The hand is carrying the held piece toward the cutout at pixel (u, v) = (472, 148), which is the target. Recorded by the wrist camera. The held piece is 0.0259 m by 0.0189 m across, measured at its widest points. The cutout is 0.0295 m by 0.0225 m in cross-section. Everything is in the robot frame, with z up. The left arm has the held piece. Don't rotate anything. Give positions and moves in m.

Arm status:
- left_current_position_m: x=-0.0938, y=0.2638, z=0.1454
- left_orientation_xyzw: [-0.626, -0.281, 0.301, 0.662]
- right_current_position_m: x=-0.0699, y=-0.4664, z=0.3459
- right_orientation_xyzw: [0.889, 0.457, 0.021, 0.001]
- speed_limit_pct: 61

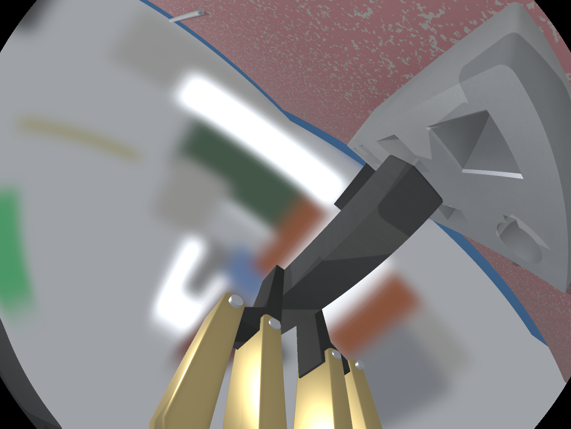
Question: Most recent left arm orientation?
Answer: [-0.626, -0.281, 0.301, 0.662]
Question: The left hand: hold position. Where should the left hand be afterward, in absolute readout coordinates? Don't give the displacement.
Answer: x=-0.0938, y=0.2638, z=0.1454
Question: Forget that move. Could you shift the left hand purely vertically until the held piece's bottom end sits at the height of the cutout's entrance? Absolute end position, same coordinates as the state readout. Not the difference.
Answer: x=-0.0938, y=0.2638, z=0.1310
